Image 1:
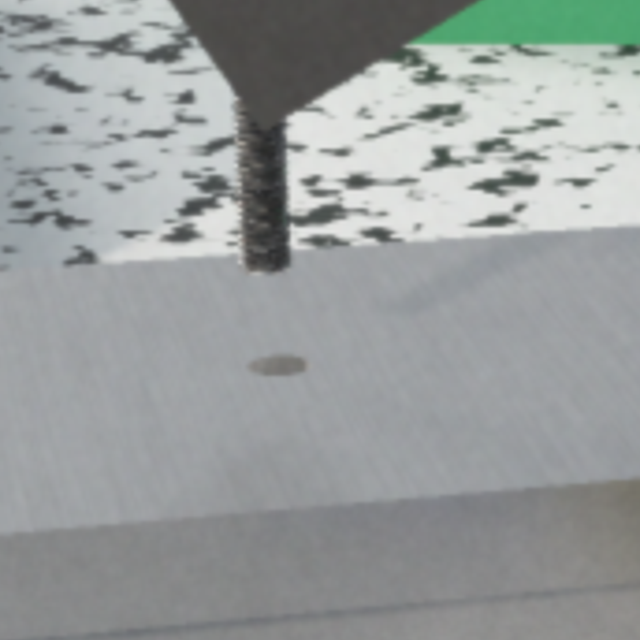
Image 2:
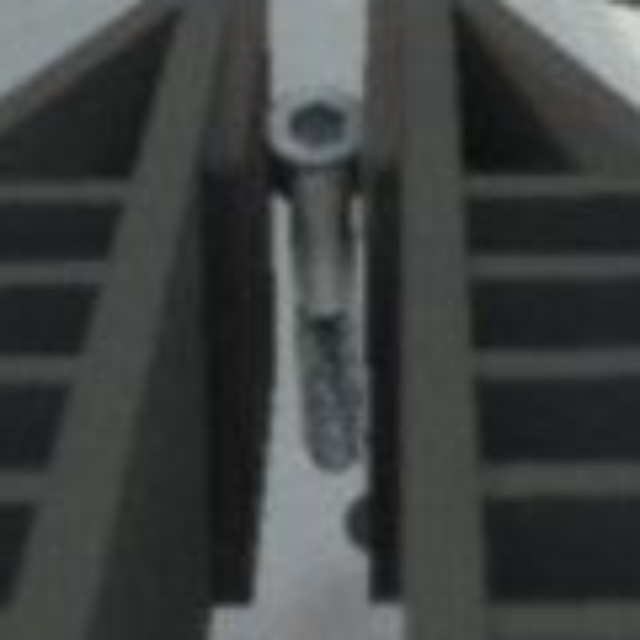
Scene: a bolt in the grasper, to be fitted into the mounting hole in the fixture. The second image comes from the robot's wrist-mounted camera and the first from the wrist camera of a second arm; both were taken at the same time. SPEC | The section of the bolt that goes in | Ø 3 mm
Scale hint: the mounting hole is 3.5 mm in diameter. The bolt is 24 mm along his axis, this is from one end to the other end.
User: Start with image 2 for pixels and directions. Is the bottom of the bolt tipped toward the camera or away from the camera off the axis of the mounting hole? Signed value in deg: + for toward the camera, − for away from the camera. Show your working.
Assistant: If it were straight, the bolt would be seen about 33° from end-on
It's seen about 33° from end-on
Its top leans 33 - 33 = 0°
=> 0
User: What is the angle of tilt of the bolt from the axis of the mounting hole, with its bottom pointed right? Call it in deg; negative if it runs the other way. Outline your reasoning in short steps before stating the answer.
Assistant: Bottom at [332, 448]
20 mm back along its center line: [319, 177]
If it were straight, that would be at [318, 182]
The difference has a component of 0.7 px right
At about 23.74 px/mm, that's 0.7 / 23.74 = 0.0 mm
Its top leans asin(0.0 / 20) = 0° that way
=> 0
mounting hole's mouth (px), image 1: [279, 365]
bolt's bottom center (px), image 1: [265, 268]
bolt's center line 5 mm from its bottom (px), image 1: [262, 179]
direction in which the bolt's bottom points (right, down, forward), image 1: [0.02, 0.98, 0.22]
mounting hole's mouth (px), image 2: [380, 522]
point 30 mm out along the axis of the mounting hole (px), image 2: [365, 127]
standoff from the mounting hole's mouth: 6.2 mm
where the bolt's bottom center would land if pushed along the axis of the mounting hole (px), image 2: [336, 521]
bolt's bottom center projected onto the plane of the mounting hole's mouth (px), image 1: [267, 377]
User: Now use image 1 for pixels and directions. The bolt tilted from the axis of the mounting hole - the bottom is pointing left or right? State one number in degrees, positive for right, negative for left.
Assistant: +1
